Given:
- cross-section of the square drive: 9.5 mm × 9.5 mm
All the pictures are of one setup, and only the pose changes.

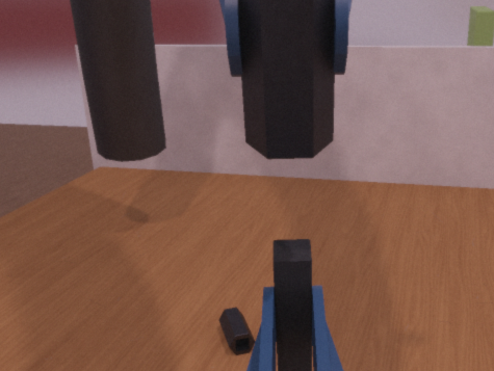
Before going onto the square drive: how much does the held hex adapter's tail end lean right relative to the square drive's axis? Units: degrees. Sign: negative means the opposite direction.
0

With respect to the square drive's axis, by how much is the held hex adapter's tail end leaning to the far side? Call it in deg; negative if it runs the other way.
0

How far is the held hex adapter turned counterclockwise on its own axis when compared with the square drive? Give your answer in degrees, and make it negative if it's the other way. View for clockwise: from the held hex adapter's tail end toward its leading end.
0
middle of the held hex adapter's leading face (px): (289, 142)
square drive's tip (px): (292, 250)
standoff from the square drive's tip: 29.1 mm

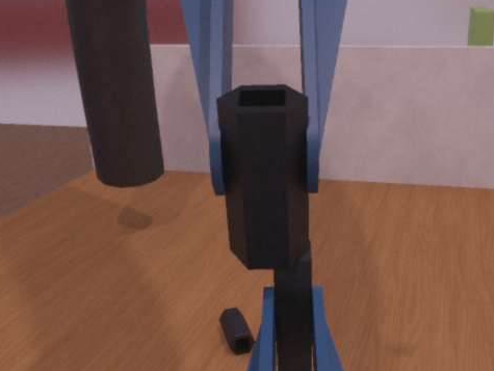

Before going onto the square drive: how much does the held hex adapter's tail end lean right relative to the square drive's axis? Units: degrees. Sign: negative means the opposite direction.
0

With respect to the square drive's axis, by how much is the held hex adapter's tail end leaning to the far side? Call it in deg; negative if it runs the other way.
0

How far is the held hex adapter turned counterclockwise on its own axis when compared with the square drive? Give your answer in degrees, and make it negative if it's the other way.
0
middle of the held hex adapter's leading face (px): (269, 249)
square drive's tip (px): (292, 250)
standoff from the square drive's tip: 0.6 mm

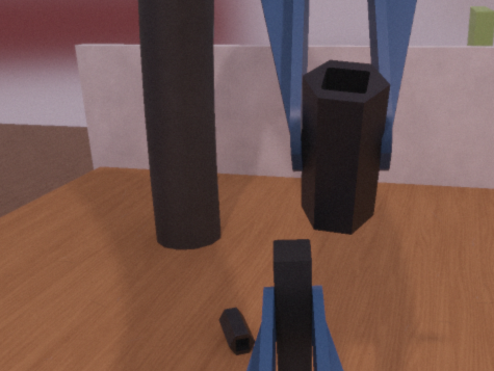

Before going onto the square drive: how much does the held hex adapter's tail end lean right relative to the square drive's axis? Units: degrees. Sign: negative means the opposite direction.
1

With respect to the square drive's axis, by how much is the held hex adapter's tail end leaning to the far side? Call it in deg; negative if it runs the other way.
-11

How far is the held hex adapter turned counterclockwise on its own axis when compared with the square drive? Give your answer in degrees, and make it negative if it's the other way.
-12
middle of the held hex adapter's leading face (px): (336, 211)
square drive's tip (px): (292, 250)
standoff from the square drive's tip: 2.9 mm

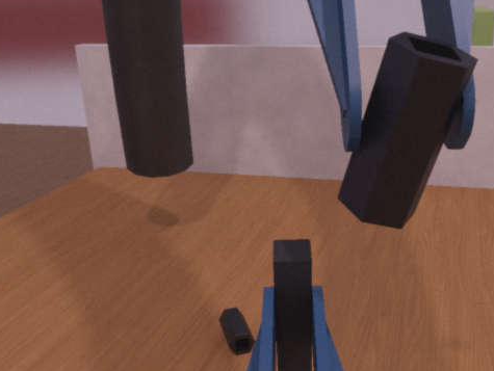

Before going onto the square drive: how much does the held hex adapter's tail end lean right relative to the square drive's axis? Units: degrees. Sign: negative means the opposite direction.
14

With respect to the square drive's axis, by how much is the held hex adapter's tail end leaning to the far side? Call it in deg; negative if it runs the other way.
-1

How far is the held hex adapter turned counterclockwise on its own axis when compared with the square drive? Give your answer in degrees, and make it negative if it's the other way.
0
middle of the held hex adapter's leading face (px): (375, 206)
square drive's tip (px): (292, 250)
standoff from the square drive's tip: 11.6 mm
